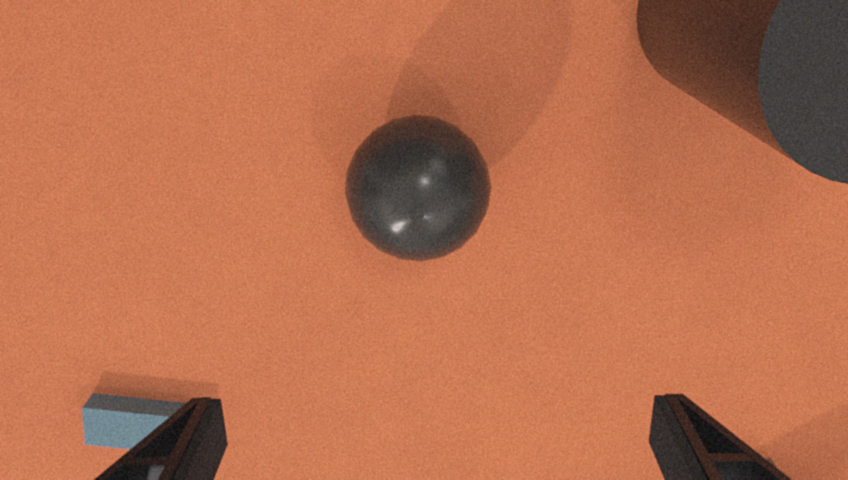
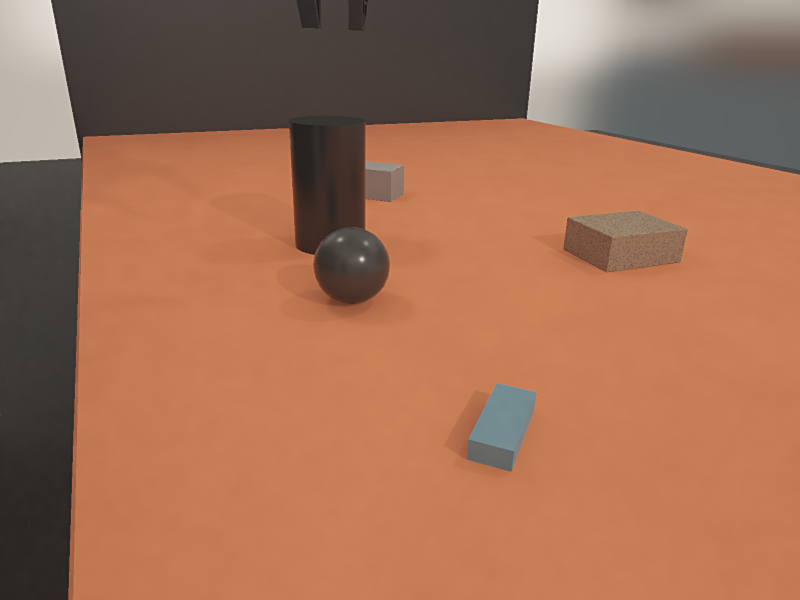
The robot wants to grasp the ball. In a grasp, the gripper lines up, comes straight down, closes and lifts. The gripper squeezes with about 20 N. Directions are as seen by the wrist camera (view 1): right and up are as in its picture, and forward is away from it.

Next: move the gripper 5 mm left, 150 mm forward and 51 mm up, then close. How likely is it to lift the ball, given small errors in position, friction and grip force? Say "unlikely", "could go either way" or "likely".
could go either way

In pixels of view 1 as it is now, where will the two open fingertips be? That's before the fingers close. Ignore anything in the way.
[316, 197] and [518, 194]

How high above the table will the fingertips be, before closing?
37 mm
